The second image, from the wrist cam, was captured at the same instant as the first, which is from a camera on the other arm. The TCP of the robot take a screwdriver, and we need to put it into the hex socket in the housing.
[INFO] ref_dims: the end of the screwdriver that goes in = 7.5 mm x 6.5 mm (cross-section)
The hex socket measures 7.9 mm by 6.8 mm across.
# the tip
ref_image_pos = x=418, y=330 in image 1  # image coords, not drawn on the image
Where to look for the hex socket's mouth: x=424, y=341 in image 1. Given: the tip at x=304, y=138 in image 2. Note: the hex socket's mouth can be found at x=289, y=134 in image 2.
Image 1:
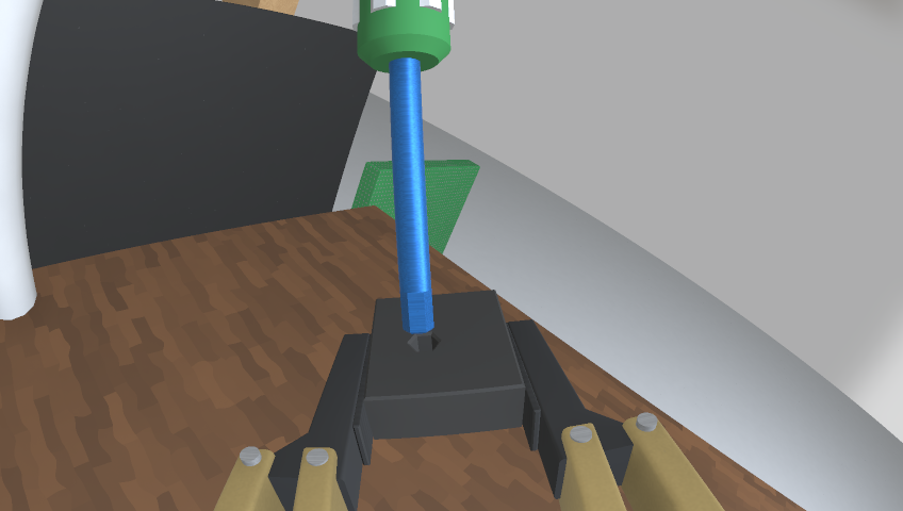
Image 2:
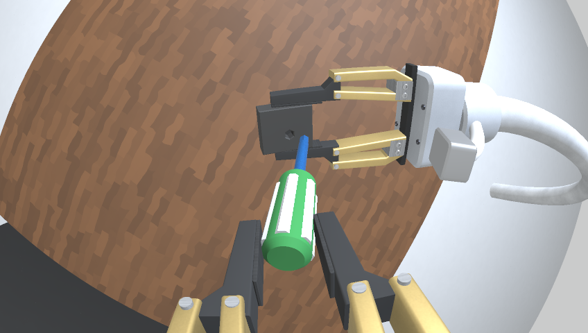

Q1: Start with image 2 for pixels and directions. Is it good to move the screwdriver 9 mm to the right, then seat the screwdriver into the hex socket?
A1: No. That move goes the wrong way. Tilt the screwdriver's tail end 21° to the right, pivoting on its tip. Shift the screwdriver 9 mm to the left. Then slide it straight in.
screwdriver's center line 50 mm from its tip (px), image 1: x=406, y=119
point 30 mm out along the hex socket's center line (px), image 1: x=413, y=242
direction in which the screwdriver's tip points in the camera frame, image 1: [0.05, 0.99, 0.10]
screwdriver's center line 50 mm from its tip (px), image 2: x=299, y=170
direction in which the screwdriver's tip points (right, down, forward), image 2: [0.08, -0.48, 0.87]
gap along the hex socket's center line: 11 mm
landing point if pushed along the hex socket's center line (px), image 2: x=300, y=133
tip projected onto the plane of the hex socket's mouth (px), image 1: x=422, y=364
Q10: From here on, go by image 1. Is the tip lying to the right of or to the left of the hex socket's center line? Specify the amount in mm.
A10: left, 1 mm
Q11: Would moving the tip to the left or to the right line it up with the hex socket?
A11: right
